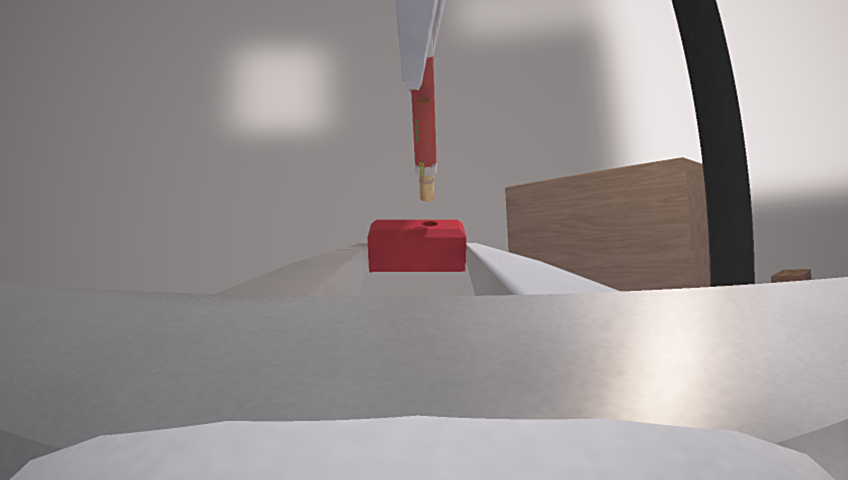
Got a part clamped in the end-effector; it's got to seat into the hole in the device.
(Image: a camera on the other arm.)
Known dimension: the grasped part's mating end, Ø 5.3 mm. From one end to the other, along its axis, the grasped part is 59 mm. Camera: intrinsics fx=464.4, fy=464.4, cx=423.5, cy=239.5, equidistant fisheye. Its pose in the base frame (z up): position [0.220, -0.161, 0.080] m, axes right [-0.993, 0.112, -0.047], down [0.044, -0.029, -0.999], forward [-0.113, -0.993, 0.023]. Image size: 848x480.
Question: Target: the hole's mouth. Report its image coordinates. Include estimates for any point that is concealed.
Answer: (429, 223)

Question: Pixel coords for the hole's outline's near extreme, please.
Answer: (429, 226)

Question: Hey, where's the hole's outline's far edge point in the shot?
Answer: (429, 220)

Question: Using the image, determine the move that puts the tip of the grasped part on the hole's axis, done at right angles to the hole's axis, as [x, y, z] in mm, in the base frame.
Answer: [-1.2, -2.5, 1.0]

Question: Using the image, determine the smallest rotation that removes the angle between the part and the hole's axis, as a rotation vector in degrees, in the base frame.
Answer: [9, -3, 1]

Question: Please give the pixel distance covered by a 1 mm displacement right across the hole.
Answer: 2.7

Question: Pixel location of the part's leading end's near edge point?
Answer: (427, 201)

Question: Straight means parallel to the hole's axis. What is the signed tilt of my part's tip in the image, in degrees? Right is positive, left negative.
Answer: 2°

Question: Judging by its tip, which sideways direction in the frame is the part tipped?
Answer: Right

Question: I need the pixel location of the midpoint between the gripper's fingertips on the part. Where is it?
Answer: (414, 92)

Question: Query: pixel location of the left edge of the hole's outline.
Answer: (421, 223)

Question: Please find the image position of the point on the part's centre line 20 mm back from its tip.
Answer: (425, 145)

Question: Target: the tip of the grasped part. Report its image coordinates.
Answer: (427, 198)

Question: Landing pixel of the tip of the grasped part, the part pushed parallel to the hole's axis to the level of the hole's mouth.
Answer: (427, 226)

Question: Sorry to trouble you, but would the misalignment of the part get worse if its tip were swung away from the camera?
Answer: Yes

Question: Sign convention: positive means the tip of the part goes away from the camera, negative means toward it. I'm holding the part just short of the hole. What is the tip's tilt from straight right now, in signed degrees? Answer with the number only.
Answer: 9
